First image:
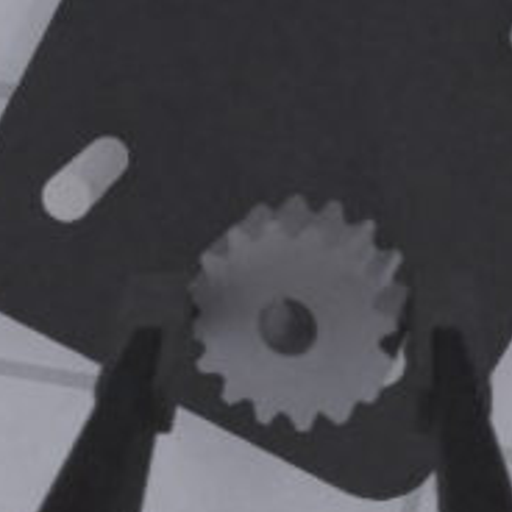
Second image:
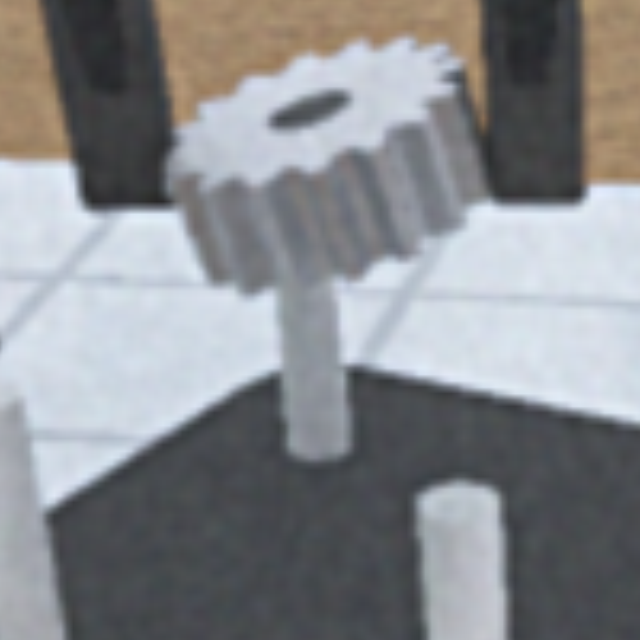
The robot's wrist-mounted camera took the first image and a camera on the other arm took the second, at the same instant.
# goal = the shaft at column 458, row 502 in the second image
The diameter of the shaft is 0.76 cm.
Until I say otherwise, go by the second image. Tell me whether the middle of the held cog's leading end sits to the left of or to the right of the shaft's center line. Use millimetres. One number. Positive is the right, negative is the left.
-8.4
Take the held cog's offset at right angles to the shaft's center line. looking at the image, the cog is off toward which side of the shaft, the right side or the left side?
the left side
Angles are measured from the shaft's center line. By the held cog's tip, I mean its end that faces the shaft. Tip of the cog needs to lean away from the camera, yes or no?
No
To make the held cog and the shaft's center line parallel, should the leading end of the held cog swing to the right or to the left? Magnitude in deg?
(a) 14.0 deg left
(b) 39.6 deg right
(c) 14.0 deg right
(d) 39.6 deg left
a
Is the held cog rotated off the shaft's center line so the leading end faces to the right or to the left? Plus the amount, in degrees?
Right, 14.0 deg
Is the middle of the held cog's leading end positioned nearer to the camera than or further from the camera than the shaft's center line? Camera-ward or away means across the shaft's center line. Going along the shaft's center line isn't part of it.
Further
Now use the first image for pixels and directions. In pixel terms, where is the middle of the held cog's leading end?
(310, 295)
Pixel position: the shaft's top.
(380, 363)
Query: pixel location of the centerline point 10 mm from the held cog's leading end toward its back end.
(289, 324)
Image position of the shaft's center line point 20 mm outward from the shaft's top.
(382, 418)
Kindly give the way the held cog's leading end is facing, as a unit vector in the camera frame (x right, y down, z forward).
[0.25, -0.20, 0.95]
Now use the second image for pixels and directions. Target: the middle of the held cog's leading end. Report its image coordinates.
(347, 219)
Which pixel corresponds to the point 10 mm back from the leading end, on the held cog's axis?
(312, 119)
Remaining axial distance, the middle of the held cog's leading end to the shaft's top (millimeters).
20.6 mm
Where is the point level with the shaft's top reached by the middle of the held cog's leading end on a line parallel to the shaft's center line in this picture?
(365, 422)
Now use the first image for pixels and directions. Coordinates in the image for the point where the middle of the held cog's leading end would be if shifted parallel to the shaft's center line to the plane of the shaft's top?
(317, 252)
